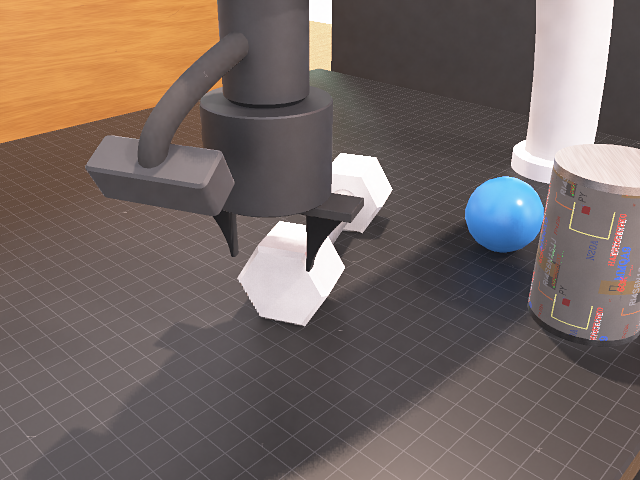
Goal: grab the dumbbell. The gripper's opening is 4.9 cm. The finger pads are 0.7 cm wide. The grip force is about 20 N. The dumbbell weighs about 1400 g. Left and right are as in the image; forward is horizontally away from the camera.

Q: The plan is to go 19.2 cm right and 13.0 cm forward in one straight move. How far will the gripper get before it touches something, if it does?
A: About 1.5 cm
